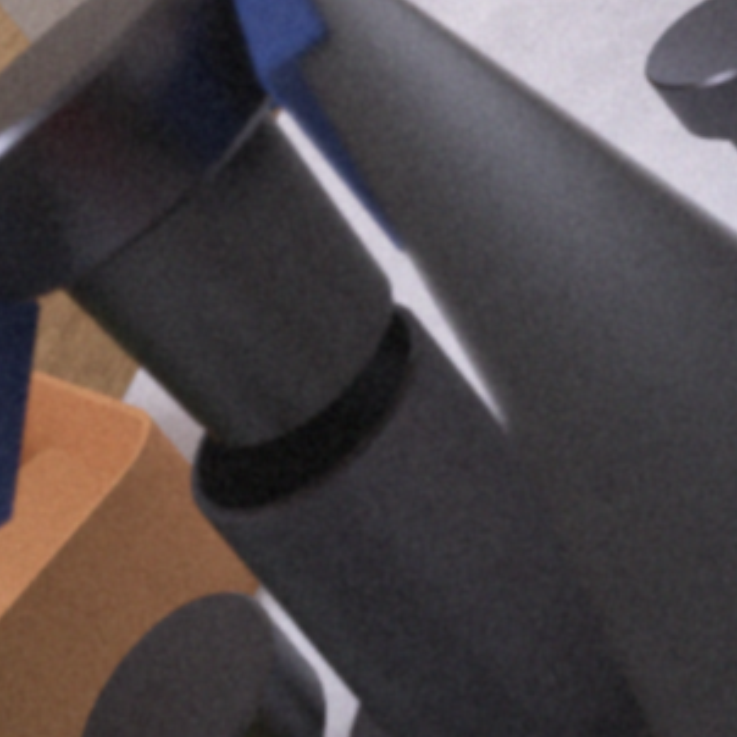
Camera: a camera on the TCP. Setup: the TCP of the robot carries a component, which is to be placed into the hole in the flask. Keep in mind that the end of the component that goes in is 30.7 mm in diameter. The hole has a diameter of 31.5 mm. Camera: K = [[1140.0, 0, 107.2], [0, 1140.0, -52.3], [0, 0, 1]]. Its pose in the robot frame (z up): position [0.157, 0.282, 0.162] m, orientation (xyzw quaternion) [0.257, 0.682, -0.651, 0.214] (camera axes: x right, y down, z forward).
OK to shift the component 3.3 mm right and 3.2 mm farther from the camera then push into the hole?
Not yet. That move goes the wrong way. Swing the component's top 2 degrees farther from the camera, pivoting on its lower end. Move the component 3.3 mm left and 3.2 mm farther from the camera. Then push it straight in.
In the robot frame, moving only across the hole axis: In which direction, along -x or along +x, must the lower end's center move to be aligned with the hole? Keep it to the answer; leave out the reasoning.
+x
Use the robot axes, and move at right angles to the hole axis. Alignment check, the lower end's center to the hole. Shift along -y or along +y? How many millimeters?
3.0 mm -y
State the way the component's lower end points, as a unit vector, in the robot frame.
[-0.02, -0.04, -1.00]
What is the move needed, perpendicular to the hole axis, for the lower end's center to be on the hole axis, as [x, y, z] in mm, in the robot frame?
[3.5, -3.0, 0.0]
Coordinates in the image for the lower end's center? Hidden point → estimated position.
(295, 349)
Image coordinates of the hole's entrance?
(300, 400)
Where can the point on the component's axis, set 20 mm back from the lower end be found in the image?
(186, 221)
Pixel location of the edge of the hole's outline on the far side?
(266, 356)
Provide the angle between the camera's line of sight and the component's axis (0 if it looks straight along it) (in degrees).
64
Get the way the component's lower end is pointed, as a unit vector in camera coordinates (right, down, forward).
[0.64, 0.76, 0.10]
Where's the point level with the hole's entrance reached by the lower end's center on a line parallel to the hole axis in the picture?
(330, 392)
